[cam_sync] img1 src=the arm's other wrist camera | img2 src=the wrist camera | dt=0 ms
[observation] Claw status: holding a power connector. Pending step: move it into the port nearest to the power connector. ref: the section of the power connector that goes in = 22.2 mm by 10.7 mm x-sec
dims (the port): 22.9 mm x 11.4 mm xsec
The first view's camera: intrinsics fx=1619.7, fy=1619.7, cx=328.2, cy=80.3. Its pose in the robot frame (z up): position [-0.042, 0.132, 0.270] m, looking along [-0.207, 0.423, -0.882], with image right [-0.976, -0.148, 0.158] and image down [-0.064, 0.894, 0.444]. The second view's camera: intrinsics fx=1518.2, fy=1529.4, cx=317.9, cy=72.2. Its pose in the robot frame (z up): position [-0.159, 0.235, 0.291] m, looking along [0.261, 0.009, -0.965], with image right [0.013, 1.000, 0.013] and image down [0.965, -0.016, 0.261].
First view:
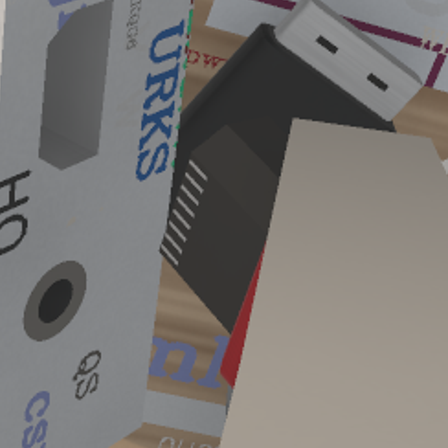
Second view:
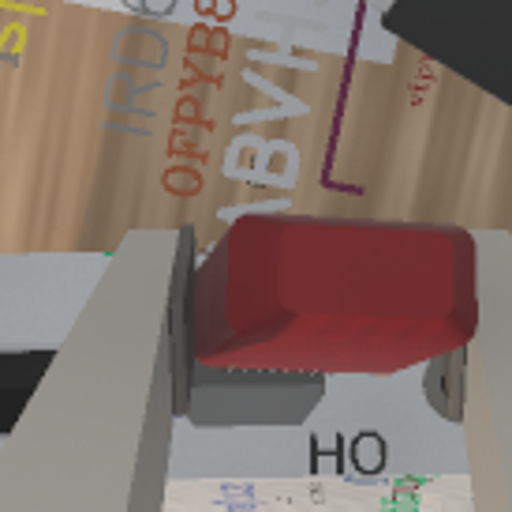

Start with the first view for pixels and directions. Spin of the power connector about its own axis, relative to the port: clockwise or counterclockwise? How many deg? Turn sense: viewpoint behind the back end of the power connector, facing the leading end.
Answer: 1.1 degrees clockwise
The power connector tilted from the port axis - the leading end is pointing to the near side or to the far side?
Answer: Far side
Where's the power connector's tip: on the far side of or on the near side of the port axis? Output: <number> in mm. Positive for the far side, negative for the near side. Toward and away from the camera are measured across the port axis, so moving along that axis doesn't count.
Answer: 3.1
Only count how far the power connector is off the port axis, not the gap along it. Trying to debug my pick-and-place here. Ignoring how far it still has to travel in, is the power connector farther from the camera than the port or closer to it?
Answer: Farther
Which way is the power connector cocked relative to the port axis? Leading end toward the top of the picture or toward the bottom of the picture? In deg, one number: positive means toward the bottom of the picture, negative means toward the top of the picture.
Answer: -16.6
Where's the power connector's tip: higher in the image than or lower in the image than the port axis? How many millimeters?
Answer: 3.9 mm lower
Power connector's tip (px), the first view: (208, 193)
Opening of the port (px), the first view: (74, 89)
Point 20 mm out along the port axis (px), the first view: (193, 149)
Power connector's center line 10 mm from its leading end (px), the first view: (255, 244)
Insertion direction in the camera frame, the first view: [-0.80, -0.36, 0.48]
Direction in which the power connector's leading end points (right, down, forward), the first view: [-0.60, -0.58, 0.55]
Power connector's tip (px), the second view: (277, 332)
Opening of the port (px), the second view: (248, 388)
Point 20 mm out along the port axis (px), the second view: (242, 343)
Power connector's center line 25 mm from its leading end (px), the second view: (313, 308)
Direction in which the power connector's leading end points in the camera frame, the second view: [-0.20, 0.28, 0.94]
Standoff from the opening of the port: 22.9 mm
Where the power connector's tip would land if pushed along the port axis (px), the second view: (281, 385)
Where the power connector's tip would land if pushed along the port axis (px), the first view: (73, 123)
